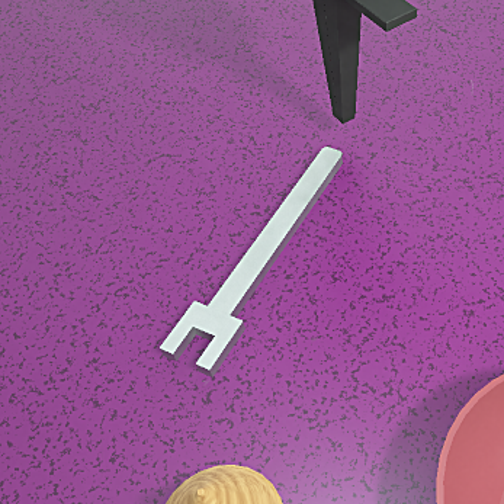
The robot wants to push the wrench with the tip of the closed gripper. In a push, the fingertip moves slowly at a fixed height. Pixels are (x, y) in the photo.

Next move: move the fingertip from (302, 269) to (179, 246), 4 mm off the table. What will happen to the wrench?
It slides, and turns clockwise by about 25° (seen from above).
